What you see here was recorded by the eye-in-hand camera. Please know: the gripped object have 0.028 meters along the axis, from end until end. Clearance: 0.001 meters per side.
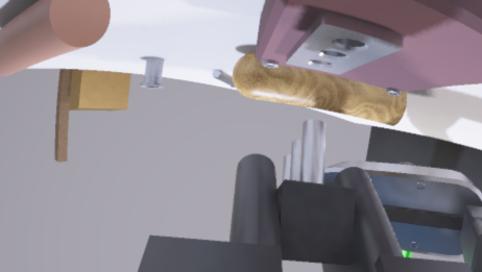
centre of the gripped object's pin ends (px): [301, 143]
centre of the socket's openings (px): [333, 55]
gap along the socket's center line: 24.4 mm
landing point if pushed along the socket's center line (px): [314, 46]
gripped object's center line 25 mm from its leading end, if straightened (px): [286, 241]

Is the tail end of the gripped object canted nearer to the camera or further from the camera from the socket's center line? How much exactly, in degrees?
nearer, 21°

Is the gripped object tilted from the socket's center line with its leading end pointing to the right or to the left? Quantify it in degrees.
left, 6°

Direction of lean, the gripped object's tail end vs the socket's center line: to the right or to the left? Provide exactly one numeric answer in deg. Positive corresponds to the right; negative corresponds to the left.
6

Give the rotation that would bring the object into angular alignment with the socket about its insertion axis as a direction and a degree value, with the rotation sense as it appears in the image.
clockwise 3 deg

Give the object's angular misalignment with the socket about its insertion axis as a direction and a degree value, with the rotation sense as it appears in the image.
anticlockwise 3 deg

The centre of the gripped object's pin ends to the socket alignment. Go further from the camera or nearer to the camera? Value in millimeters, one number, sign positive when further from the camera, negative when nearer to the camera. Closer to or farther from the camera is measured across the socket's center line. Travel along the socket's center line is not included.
6.0

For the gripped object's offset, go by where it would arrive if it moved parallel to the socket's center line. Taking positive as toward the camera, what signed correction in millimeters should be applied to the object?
-6.0 mm

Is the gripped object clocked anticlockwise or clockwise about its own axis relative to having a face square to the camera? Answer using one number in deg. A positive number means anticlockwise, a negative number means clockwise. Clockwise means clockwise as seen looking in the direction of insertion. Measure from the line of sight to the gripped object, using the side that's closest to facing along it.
-11
